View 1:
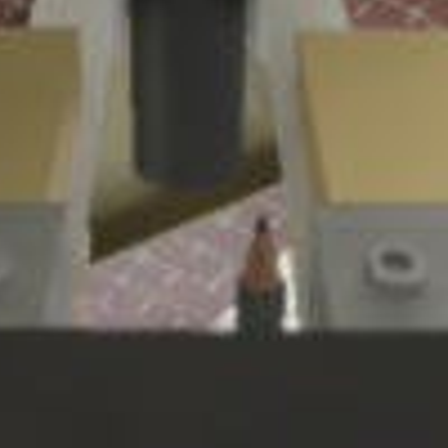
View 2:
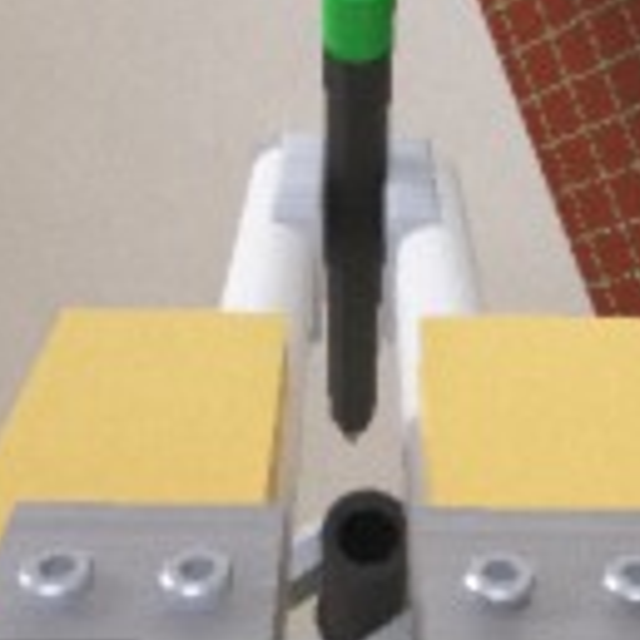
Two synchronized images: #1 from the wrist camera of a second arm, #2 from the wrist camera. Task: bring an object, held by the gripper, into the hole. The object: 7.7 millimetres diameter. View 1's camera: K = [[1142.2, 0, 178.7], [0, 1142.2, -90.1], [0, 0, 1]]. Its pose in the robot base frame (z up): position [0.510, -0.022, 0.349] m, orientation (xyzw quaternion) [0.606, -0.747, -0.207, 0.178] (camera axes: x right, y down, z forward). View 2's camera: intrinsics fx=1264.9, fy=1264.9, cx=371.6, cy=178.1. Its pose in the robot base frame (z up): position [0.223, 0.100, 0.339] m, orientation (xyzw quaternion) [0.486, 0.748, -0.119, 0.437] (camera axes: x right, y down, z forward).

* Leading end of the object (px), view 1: x=262, y=213
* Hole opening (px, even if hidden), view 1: x=188, y=162
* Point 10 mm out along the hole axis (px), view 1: x=187, y=224
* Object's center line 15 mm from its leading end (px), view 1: x=261, y=300
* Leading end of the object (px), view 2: x=351, y=443
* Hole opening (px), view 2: x=367, y=534
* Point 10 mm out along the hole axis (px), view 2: x=369, y=511
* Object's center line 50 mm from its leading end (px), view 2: x=354, y=289
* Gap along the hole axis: 10.8 mm
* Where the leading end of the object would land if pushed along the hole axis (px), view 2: x=351, y=469
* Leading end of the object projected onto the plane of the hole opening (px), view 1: x=263, y=148
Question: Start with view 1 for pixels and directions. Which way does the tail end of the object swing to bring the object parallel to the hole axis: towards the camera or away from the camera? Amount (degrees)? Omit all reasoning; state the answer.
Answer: 0.0°
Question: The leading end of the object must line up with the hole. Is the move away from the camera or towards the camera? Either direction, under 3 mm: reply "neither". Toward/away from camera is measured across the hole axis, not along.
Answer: Towards
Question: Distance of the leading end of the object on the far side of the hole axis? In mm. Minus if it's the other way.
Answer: 5.2
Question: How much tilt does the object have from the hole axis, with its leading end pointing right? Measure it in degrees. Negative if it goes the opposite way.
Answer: 0.0
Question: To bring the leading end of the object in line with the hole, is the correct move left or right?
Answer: Left
